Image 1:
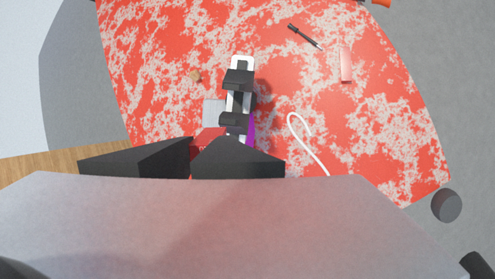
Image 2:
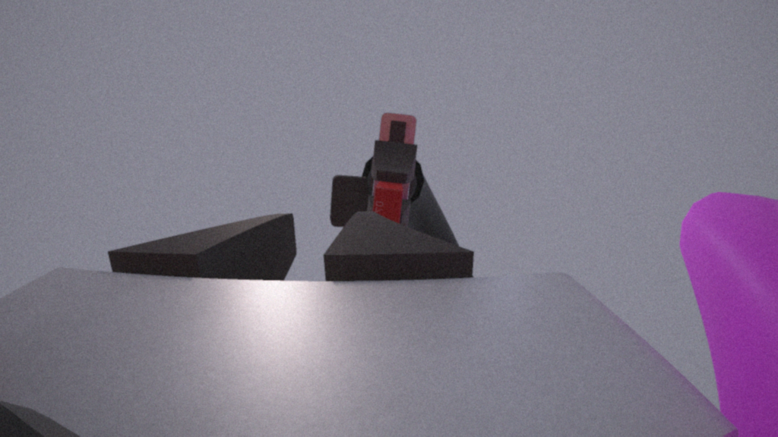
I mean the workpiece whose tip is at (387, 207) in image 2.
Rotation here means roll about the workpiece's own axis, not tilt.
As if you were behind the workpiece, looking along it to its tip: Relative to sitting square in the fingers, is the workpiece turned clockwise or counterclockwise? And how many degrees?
0°

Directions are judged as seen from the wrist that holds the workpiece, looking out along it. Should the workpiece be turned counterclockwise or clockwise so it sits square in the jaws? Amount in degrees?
0°
